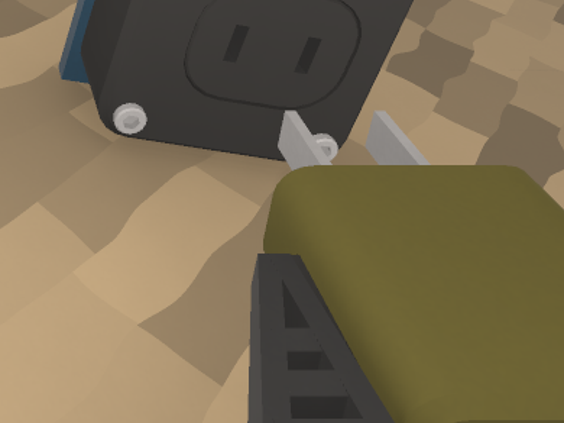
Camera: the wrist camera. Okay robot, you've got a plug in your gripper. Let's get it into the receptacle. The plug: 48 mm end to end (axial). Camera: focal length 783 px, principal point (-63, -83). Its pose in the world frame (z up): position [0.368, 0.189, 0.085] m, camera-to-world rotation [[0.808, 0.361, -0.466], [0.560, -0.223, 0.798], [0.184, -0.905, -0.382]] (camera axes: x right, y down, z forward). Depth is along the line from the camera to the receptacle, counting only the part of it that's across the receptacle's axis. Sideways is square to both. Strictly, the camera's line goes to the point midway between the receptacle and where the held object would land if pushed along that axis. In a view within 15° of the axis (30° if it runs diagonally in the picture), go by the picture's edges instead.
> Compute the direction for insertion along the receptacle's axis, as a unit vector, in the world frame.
[-0.57, 0.82, 0.00]
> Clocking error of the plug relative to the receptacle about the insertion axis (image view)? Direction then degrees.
CCW 11 deg
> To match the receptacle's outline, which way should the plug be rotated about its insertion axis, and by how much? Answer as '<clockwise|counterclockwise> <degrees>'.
clockwise 11
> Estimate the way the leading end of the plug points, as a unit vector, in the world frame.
[-0.57, 0.82, 0.00]
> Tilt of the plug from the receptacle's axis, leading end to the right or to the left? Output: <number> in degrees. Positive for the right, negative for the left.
0
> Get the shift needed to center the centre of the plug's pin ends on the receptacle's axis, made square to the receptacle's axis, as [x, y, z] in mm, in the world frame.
[-0.1, -0.1, -0.1]
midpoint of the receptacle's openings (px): (272, 49)
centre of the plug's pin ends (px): (329, 127)
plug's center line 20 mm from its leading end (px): (405, 232)
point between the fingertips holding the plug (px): (432, 269)
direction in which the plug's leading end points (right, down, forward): [0.00, -0.39, 0.92]
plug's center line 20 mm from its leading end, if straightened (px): (405, 232)
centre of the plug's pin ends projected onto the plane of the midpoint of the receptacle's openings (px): (273, 49)
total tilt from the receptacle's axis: 0°
